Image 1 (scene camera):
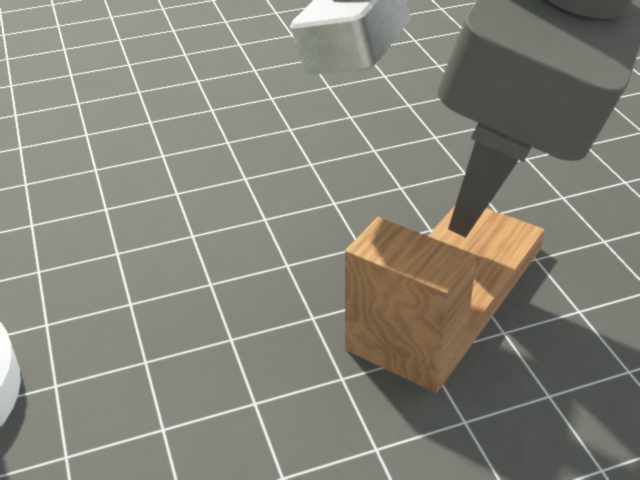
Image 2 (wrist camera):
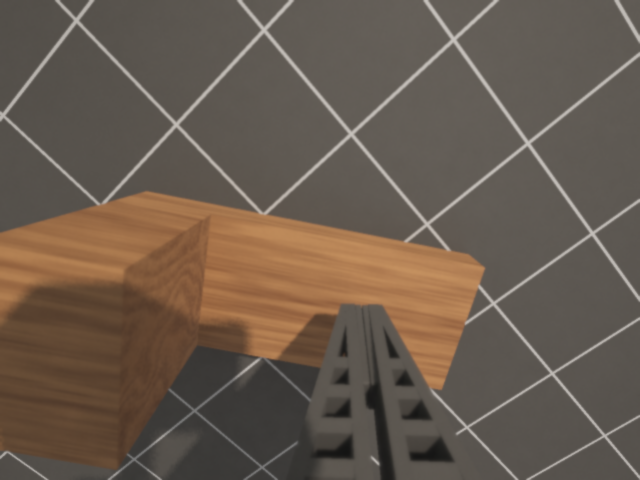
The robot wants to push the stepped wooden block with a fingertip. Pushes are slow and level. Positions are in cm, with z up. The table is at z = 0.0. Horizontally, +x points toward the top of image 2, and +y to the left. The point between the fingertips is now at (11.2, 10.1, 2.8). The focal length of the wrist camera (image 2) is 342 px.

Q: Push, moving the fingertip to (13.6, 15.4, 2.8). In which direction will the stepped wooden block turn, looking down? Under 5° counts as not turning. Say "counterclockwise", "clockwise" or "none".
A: counterclockwise

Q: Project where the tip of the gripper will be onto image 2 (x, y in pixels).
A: (167, 234)

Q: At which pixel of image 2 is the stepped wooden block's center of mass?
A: (229, 299)

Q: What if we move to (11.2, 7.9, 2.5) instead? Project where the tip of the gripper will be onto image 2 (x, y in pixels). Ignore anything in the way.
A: (431, 312)

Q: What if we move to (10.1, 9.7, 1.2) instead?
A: (364, 322)

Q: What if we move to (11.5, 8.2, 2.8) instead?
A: (425, 305)
